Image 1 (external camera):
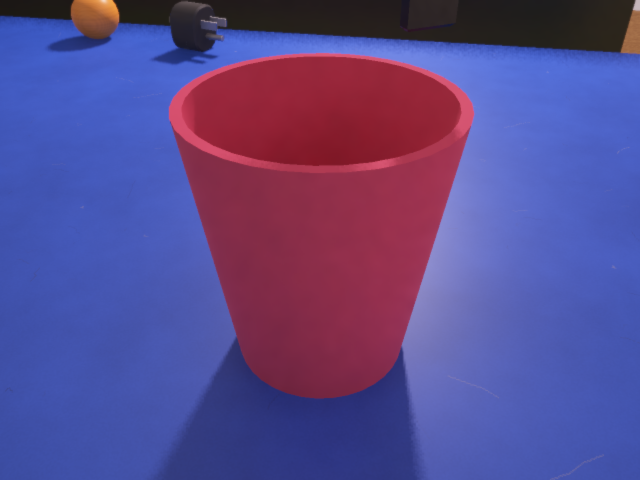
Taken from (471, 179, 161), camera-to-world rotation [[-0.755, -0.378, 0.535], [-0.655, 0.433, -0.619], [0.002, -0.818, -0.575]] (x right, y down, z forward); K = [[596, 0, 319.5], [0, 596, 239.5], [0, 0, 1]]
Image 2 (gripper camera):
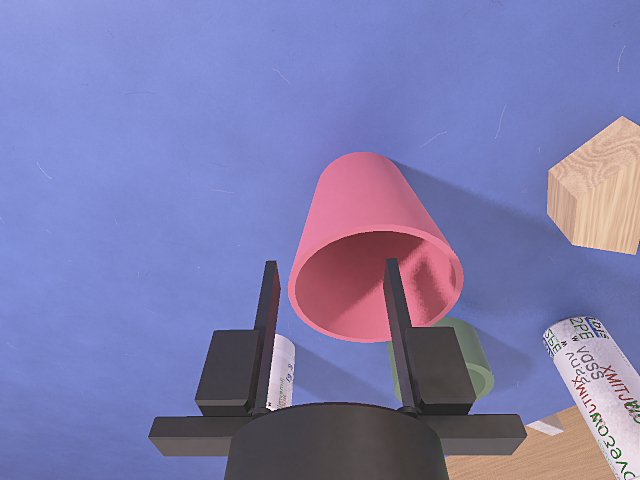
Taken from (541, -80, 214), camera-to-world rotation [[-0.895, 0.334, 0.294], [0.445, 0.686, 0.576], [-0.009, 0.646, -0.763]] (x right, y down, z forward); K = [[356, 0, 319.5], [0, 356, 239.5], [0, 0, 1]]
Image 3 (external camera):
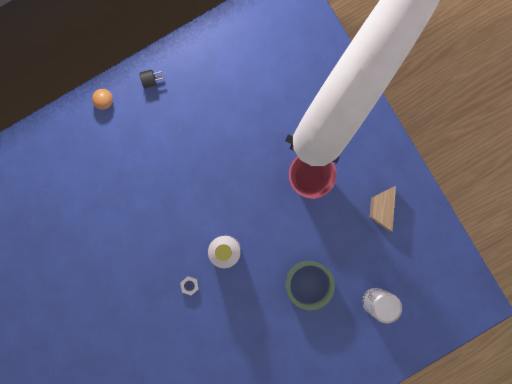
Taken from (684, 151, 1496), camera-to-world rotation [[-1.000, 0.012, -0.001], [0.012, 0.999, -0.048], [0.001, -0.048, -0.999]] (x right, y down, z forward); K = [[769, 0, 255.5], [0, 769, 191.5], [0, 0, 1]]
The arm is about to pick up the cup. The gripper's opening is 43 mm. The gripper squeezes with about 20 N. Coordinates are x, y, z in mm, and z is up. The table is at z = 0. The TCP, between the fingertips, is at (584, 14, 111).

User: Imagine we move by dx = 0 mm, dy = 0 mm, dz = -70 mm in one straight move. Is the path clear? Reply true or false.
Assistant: false

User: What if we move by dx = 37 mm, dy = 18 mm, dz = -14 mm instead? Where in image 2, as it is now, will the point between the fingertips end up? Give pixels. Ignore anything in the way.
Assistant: (278, 299)

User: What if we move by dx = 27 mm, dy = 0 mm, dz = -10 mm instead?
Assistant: (277, 274)
